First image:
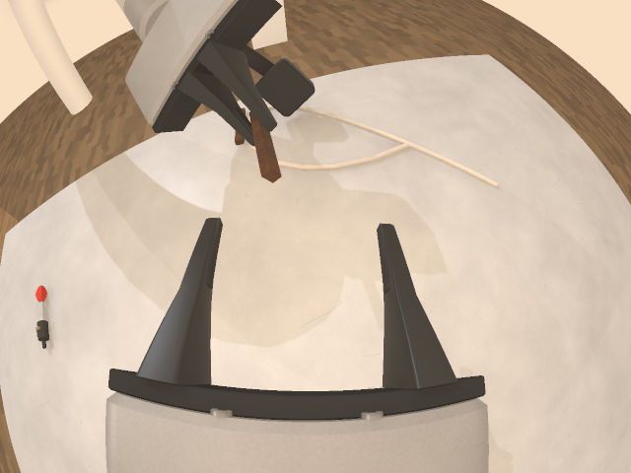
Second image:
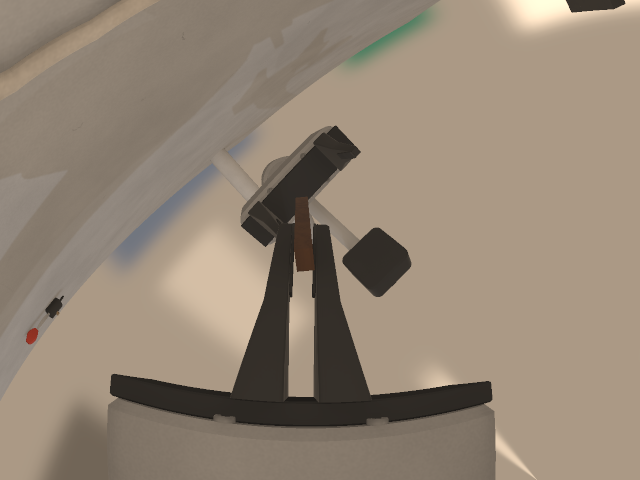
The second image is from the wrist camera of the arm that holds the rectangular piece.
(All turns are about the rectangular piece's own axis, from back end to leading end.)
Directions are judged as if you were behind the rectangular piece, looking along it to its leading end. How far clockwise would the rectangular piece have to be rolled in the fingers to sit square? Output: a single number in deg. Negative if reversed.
7
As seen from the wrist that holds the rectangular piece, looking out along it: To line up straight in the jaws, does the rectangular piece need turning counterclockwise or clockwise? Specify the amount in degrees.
7° clockwise
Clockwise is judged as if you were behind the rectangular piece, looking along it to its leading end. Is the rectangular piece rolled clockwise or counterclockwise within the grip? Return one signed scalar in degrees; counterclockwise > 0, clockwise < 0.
7
